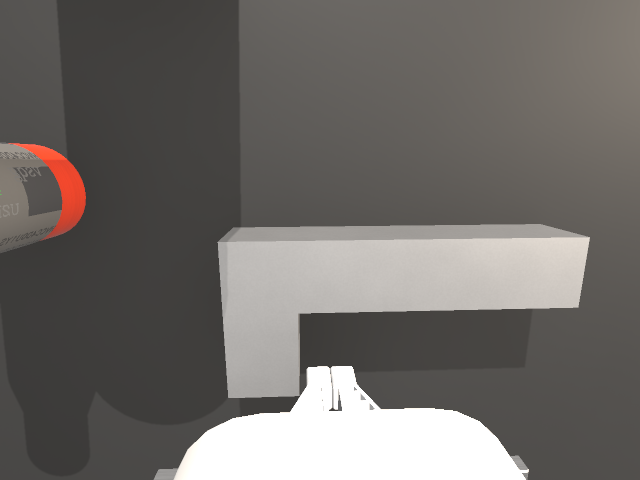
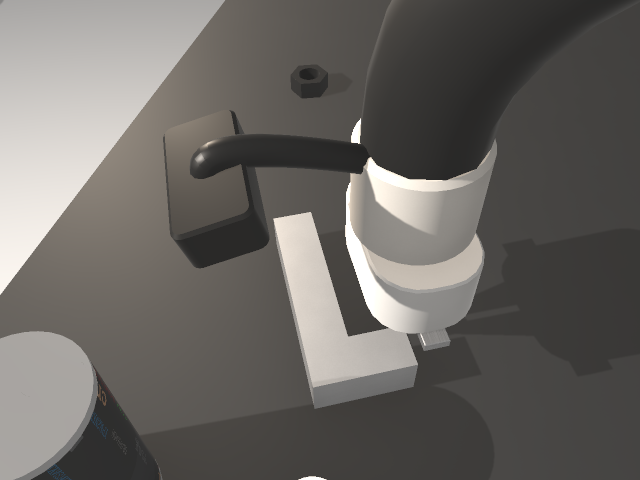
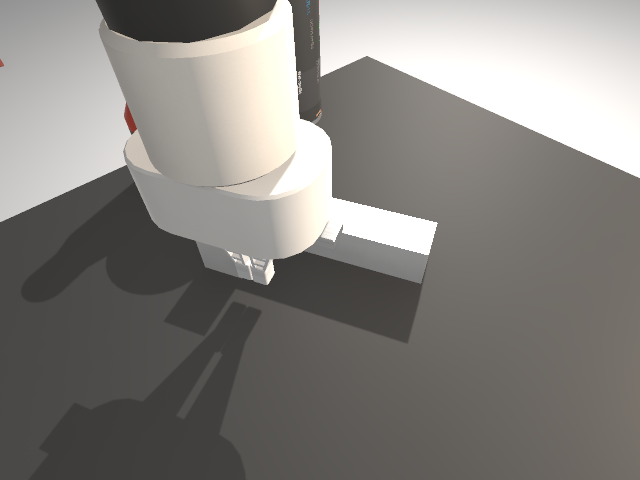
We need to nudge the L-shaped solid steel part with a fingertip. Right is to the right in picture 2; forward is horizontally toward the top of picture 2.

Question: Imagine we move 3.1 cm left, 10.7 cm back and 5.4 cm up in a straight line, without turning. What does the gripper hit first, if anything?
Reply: The L-shaped solid steel part
